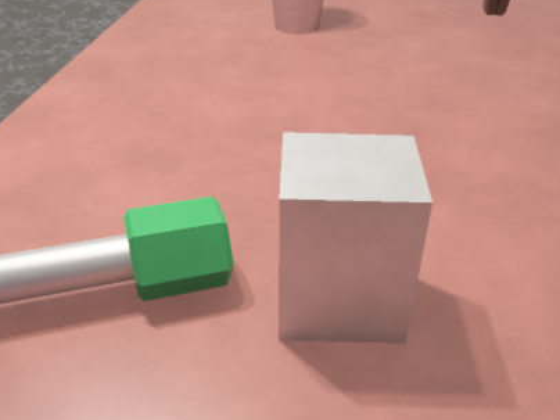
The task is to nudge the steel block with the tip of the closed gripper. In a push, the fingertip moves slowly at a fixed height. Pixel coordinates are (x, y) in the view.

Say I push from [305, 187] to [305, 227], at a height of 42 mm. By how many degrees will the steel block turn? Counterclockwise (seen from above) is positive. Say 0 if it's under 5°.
21
